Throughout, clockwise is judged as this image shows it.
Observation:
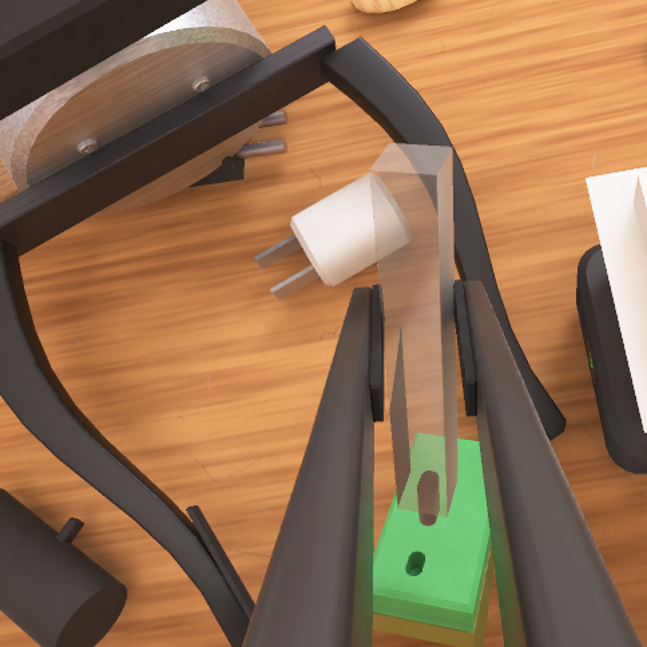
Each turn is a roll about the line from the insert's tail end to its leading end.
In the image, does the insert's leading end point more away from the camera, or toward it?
away

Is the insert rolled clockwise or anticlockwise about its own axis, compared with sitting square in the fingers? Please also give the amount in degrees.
clockwise, 16°
